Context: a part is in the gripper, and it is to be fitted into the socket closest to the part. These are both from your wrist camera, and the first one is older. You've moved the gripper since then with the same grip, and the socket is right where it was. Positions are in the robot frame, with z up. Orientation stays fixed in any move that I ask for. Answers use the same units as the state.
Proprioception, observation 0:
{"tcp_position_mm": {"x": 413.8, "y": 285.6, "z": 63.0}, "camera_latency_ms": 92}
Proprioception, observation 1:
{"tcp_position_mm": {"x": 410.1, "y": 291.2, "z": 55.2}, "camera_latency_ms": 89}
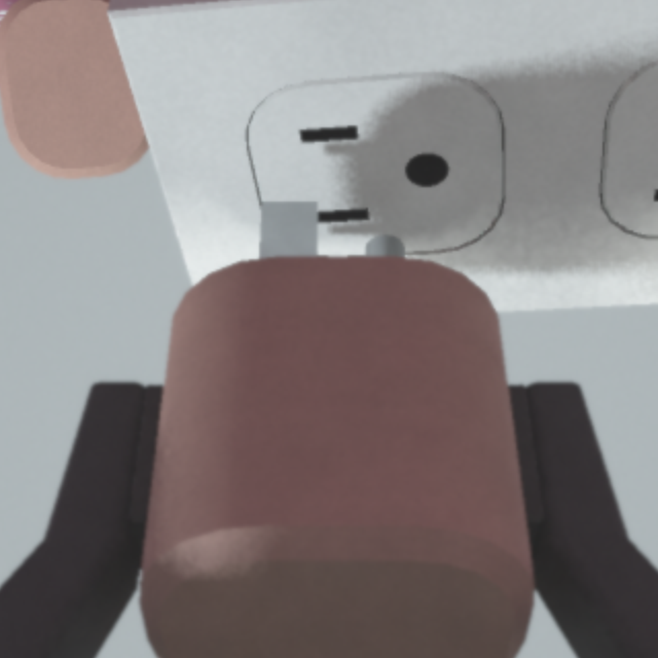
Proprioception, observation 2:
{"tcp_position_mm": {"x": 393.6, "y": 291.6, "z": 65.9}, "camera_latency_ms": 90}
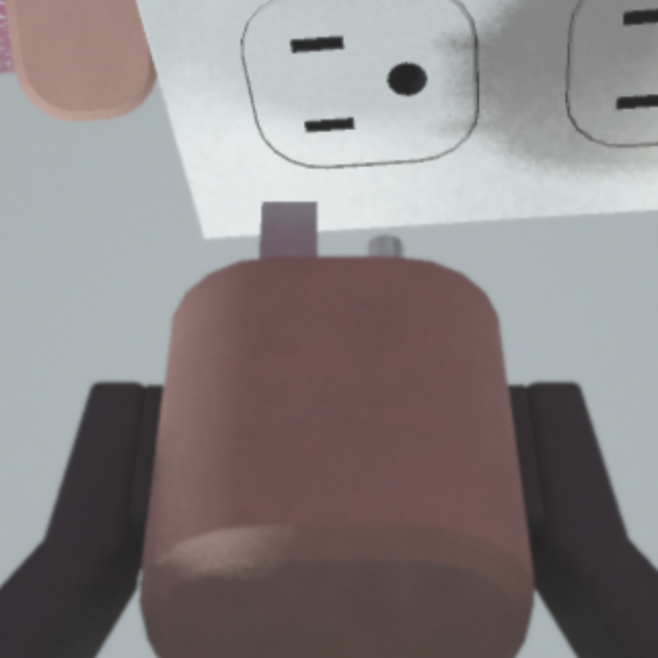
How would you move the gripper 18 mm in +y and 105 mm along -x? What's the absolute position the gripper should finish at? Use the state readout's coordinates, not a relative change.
{"x": 288.6, "y": 309.6, "z": 65.9}
